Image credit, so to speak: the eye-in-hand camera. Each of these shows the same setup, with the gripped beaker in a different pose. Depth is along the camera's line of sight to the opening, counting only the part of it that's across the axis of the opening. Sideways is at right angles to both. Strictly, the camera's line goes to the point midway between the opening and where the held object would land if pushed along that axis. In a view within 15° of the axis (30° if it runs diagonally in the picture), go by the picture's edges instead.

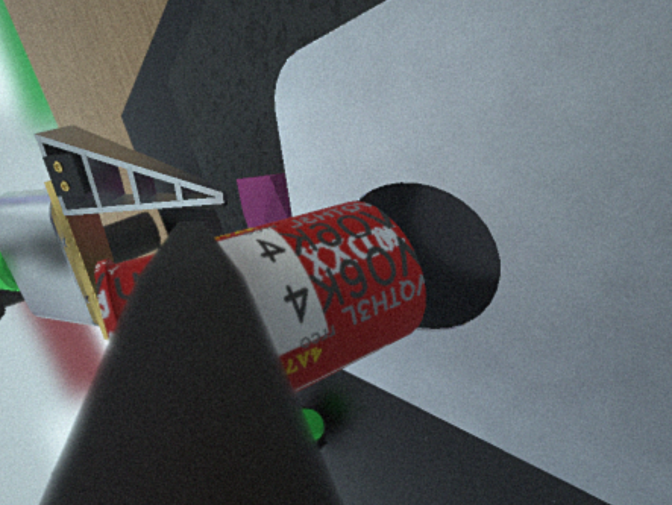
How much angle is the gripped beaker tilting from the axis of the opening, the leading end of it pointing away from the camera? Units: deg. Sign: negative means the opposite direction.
-14
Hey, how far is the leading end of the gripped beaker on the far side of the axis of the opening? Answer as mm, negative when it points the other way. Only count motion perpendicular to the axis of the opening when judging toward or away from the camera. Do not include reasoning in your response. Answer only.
-14.5
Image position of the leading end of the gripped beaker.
(365, 271)
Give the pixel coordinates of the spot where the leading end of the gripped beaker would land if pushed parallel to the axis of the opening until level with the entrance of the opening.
(441, 229)

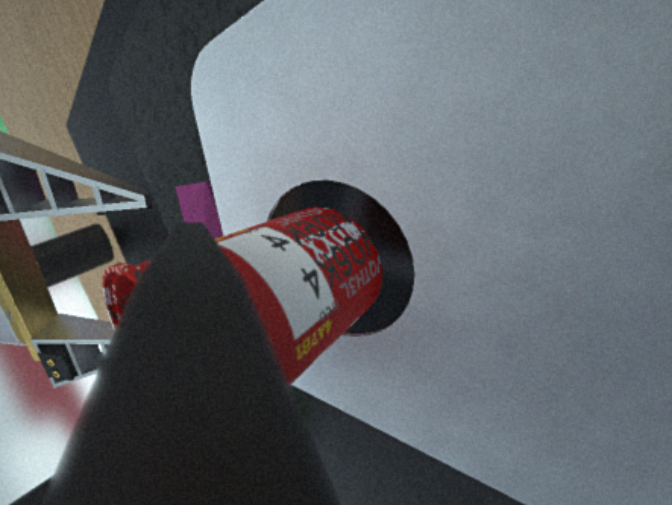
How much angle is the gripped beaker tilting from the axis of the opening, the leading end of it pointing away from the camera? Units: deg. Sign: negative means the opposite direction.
0
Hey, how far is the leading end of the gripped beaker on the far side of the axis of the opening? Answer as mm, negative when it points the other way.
0.0
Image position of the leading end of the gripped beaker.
(322, 265)
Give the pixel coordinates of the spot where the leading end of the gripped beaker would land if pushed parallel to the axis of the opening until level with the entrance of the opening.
(324, 263)

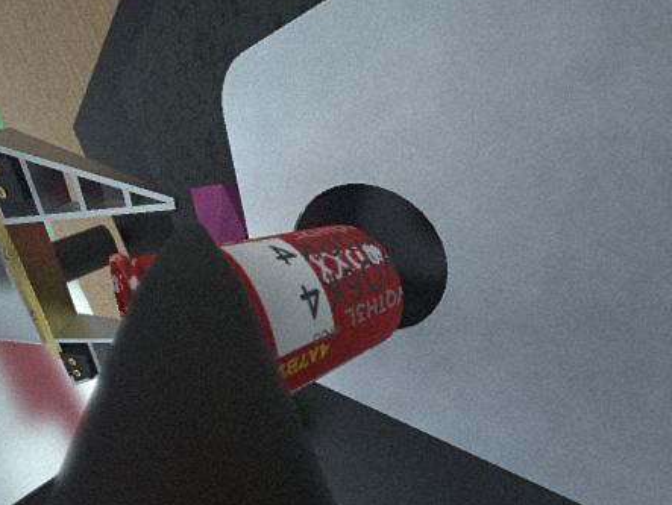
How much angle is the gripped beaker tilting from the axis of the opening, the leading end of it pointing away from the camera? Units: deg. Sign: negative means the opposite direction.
-6
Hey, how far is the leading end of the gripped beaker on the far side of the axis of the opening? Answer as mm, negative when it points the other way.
-4.2
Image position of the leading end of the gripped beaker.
(343, 287)
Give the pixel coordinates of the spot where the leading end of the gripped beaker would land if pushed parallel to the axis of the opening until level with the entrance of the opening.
(373, 266)

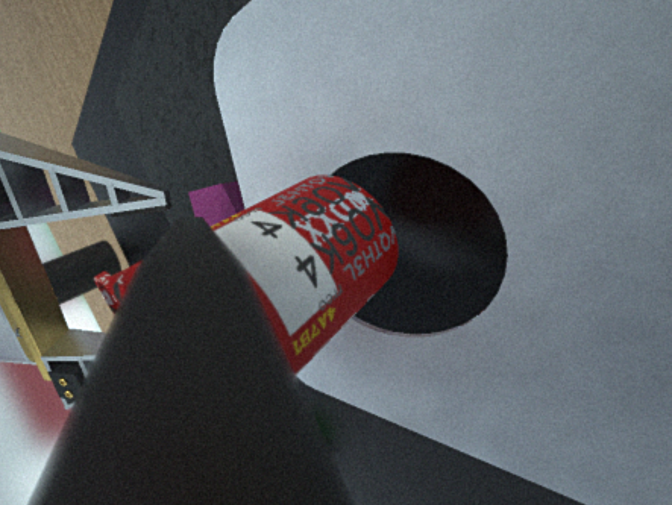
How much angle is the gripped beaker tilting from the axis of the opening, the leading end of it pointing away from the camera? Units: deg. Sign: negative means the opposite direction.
-11
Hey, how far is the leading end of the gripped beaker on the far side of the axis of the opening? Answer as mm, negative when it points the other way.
5.2
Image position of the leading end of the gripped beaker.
(333, 237)
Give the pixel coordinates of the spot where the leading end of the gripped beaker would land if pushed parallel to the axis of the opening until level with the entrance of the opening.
(341, 232)
